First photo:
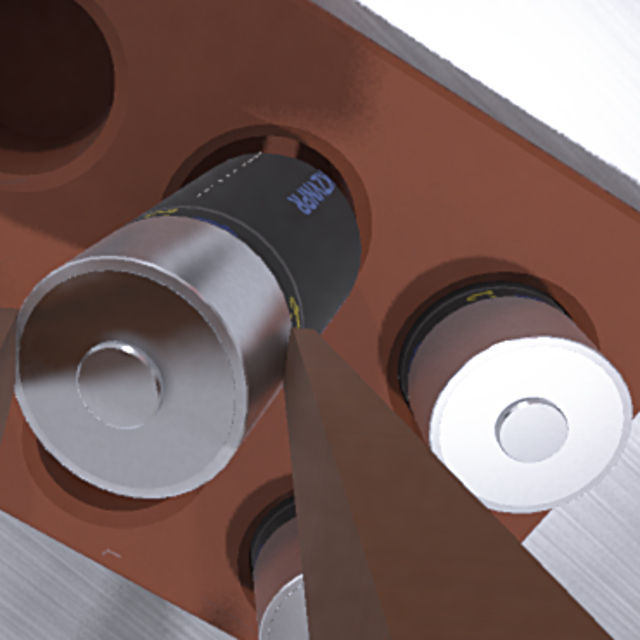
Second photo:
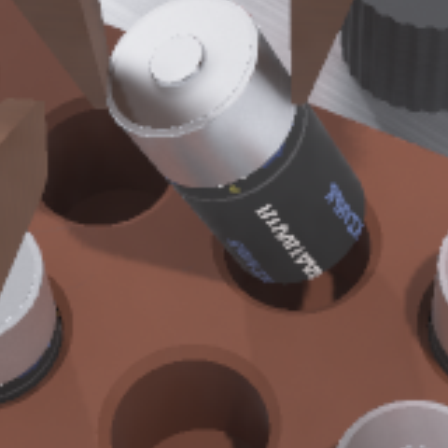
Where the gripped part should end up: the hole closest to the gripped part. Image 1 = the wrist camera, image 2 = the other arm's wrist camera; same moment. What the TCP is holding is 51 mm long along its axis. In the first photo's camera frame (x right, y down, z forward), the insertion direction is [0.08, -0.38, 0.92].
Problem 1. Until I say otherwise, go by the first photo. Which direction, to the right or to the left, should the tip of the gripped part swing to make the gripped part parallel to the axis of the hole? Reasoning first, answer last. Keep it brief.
Tip at (267, 246)
50 mm back along its center line: (122, 383)
If it were straight, that would be at (301, 397)
The difference has a component of 173.0 px to the left
At about 10.29 px/mm, that's 173.0 / 10.29 = 16.8 mm
Its tail end leans asin(16.8 / 50) = 20° that way, so its tip points to the right
Answer: left

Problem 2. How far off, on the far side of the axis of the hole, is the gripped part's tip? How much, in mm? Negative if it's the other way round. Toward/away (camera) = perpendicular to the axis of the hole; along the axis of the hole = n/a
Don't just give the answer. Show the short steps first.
The first photo: tip at (267, 246), hole at (263, 231)
The second photo: tip at (297, 218), hole at (297, 240)
Let g be the gap along the axis, d the offset away from the first photo's camera, and s the offset to the right in the first photo
s ≈ 0.1 mm
In the first photo it looks 2.1 mm out along the axis: 0.28 g + 0.96 d = 2.1
In the second photo it looks 3.8 mm out along the axis: 0.53 g - 0.81 d + 0.27 s = 3.8
Solving: g = 7.2 mm, d = 0.1 mm
Answer: 0.1
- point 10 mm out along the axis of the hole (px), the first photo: (267, 252)
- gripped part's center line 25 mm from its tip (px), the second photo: (242, 146)
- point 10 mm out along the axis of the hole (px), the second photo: (296, 210)
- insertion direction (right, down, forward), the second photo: [-0.01, 0.56, 0.83]
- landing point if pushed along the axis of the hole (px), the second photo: (297, 240)
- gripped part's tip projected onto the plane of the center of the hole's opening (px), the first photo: (263, 231)

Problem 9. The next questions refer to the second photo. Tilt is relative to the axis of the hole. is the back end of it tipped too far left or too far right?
left
